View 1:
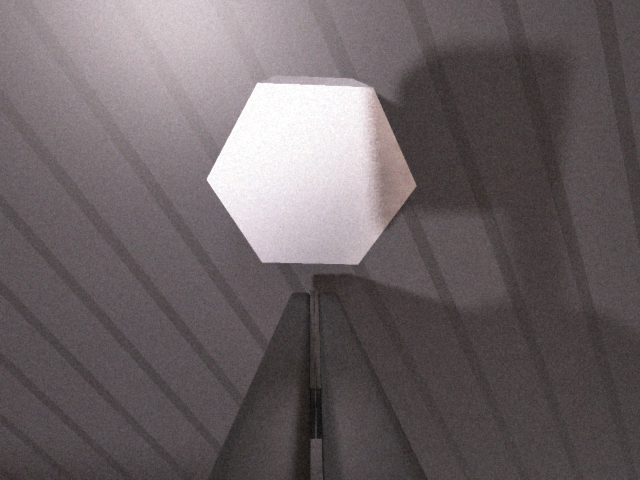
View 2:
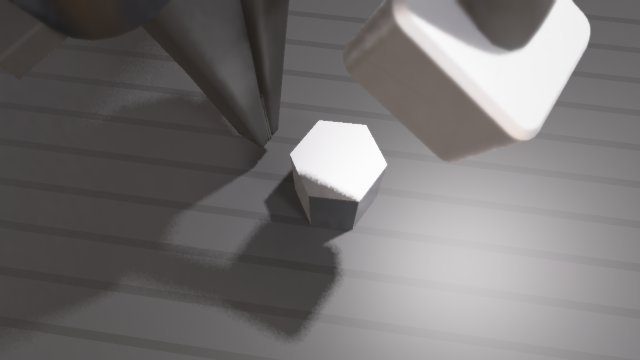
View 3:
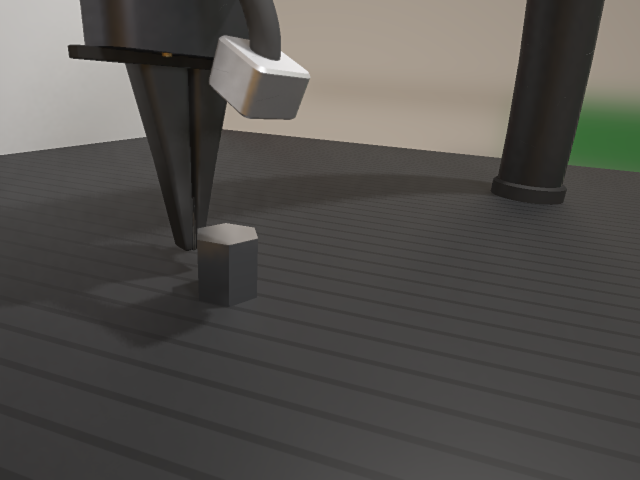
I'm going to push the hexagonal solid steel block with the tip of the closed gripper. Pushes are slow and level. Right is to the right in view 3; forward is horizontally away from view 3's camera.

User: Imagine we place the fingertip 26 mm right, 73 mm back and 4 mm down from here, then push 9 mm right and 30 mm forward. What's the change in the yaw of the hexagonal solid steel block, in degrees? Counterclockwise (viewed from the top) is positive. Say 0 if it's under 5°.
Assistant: 20
